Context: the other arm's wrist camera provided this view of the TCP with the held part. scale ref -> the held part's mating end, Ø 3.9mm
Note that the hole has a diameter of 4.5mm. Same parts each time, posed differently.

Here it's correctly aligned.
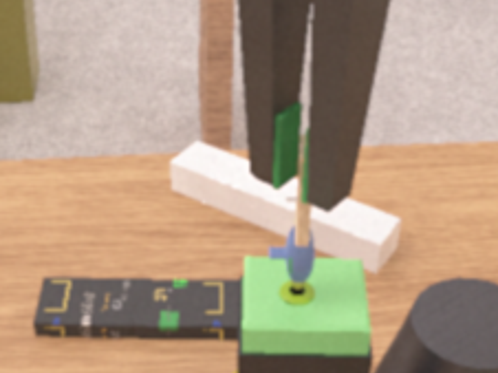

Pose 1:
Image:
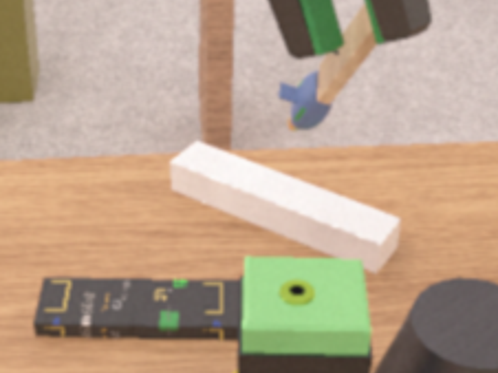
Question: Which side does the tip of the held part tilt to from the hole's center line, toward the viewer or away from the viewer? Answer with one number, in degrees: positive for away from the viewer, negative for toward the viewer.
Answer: 22.7

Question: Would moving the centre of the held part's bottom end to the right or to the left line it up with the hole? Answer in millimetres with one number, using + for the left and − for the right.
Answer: -3.8

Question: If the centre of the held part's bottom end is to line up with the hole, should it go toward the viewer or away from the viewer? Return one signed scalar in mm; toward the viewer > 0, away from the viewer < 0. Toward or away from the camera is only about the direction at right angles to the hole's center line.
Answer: -0.8

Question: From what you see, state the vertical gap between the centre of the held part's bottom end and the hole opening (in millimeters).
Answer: 50.5

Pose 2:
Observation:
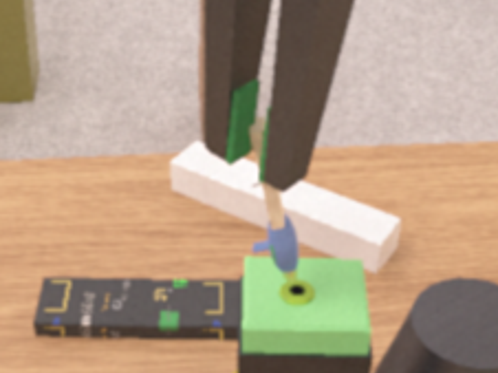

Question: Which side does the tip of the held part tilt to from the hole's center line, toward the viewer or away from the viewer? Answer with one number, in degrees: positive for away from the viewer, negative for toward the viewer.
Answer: -11.1

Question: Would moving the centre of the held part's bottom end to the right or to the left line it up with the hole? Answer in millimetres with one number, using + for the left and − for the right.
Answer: -1.6

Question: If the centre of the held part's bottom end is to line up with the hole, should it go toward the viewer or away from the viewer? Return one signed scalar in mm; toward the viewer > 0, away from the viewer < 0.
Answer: -1.1

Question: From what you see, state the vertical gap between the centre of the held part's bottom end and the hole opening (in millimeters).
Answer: 4.2

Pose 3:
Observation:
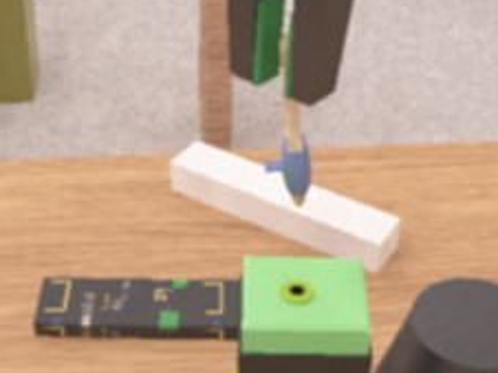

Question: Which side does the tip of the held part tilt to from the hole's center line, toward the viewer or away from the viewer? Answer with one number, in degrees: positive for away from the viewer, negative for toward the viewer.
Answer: -4.1

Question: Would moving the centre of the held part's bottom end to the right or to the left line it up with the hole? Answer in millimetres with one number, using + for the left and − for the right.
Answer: -1.0

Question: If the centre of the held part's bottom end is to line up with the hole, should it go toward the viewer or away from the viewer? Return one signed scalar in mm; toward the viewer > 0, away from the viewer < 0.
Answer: 3.0

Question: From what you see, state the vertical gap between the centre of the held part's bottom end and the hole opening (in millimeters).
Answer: 25.7

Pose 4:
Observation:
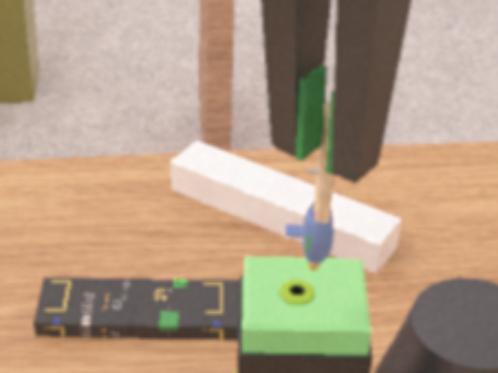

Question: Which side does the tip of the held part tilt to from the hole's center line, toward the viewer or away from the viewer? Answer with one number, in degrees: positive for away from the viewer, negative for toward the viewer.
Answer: -1.7

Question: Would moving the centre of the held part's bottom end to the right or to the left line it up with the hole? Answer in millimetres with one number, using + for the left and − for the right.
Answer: 3.6

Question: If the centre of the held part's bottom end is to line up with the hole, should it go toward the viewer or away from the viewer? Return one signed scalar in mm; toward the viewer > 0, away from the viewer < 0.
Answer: -8.6

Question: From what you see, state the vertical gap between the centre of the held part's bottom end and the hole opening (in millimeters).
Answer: 15.2

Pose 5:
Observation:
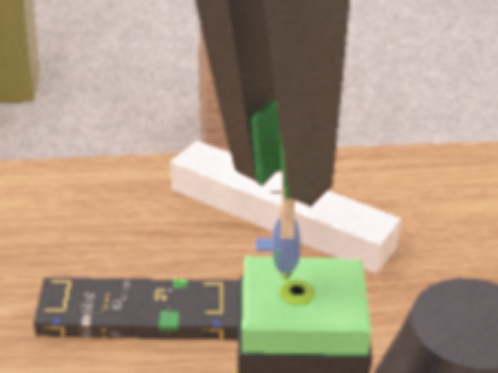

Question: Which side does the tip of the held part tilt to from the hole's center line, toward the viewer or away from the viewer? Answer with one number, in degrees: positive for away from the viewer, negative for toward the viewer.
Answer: 2.2

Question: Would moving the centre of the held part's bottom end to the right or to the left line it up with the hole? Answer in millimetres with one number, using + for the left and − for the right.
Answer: -3.4

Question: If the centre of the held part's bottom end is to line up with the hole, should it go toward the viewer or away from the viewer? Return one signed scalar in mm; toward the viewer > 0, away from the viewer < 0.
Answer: 1.7

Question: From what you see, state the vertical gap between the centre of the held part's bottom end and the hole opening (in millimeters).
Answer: 2.8

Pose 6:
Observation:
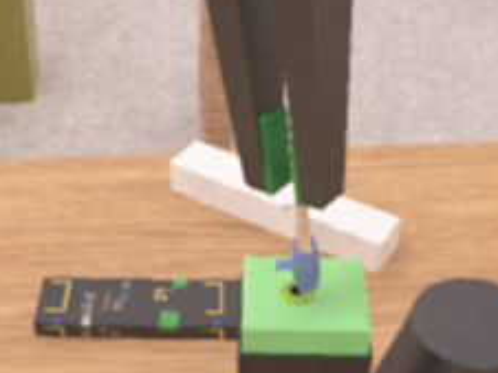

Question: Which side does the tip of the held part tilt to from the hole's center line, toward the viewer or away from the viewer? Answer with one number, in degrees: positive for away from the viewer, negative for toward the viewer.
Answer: -5.1

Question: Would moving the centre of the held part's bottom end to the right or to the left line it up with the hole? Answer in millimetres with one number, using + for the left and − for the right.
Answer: 3.1

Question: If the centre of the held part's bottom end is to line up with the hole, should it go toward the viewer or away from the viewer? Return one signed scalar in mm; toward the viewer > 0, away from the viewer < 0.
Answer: -3.2

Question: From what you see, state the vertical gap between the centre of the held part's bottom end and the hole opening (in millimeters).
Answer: 0.3

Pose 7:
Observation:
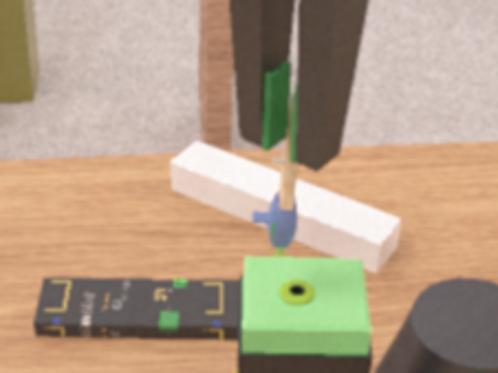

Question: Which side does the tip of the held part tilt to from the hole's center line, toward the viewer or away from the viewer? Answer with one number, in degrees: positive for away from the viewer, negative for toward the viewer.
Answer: -1.8

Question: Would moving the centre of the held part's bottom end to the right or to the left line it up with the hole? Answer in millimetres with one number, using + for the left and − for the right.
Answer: -5.6

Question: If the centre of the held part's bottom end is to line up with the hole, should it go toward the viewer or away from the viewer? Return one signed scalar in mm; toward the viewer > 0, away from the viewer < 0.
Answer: 3.1

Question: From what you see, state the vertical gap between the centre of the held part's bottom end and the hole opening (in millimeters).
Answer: 9.4
